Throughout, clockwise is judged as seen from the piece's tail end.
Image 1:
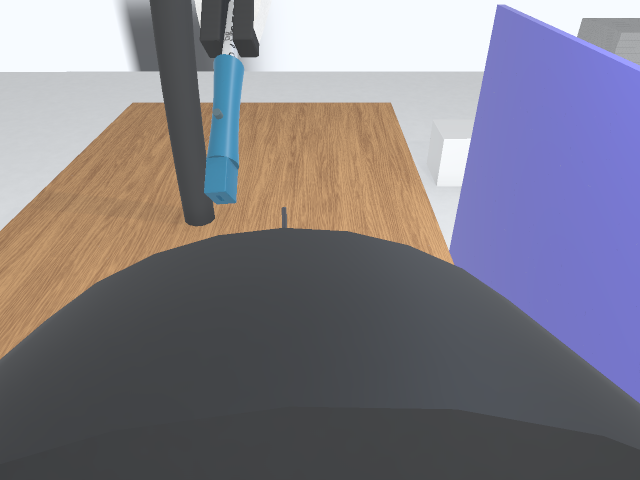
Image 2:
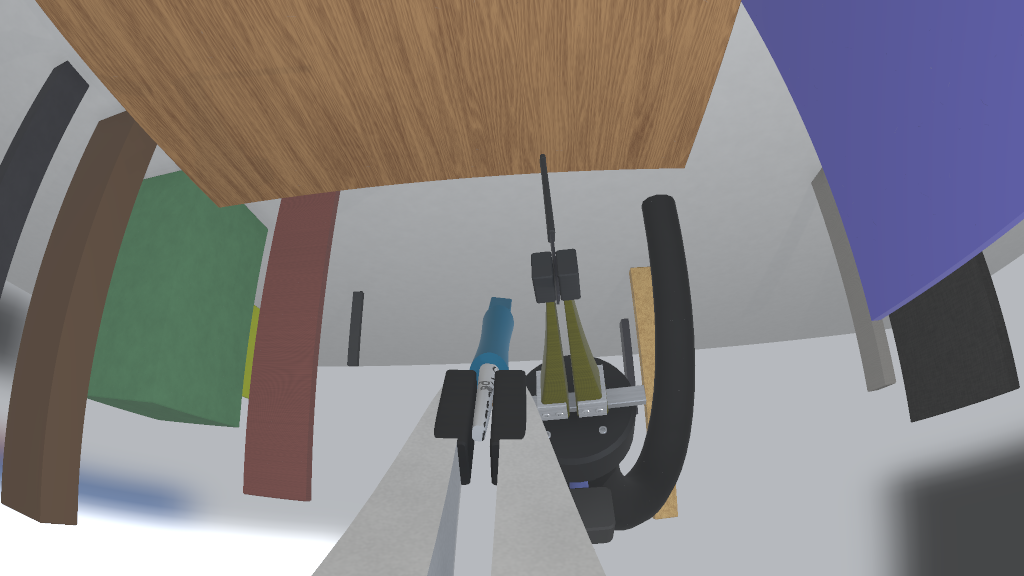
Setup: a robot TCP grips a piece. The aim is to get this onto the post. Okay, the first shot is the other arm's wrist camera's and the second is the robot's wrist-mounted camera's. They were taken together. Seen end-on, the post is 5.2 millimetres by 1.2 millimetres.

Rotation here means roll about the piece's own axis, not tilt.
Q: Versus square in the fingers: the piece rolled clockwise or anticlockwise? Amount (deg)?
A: 6° clockwise

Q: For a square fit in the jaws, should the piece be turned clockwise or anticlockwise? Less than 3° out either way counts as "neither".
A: anticlockwise
